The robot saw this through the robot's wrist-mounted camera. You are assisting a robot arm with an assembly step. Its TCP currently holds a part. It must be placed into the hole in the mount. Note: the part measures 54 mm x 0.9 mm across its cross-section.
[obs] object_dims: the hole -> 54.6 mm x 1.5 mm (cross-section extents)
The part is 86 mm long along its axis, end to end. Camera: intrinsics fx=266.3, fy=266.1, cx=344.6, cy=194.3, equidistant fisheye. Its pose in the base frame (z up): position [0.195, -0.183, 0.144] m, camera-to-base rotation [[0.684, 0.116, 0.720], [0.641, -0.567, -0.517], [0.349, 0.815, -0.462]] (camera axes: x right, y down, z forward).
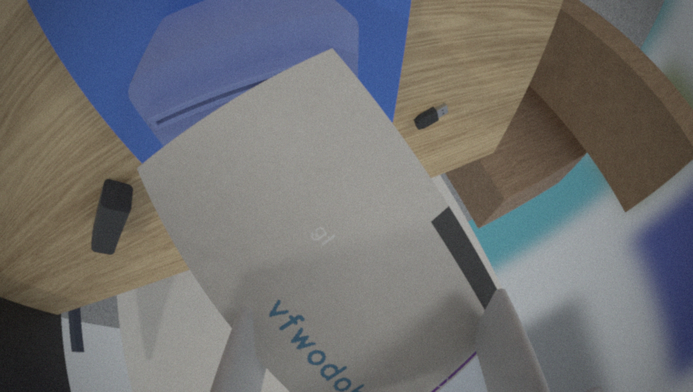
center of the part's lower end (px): (232, 100)
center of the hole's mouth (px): (238, 90)
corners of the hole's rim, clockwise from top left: (157, 121), (326, 64), (326, 68), (159, 124)
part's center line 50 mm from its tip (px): (364, 290)
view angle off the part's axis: 59°
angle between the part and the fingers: 68°
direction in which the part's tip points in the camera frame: [-0.58, -0.82, 0.01]
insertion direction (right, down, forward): [-0.35, -0.82, 0.46]
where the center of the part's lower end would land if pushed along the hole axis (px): (230, 66)
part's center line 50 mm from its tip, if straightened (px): (287, 348)
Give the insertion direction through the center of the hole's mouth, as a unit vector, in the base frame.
[0.00, 0.00, -1.00]
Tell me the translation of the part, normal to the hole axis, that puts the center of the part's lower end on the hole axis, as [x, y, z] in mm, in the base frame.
[5.8, -6.2, 0.0]
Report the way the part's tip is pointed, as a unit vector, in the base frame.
[-0.48, 0.09, -0.87]
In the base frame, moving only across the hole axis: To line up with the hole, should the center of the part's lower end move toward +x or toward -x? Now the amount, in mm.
+x, 5.8 mm
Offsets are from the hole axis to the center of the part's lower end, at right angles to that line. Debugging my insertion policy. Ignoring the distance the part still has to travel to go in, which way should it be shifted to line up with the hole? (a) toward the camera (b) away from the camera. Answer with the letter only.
b
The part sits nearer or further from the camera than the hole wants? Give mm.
Nearer, 8.4 mm.
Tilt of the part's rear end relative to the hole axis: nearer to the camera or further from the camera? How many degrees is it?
further, 21°
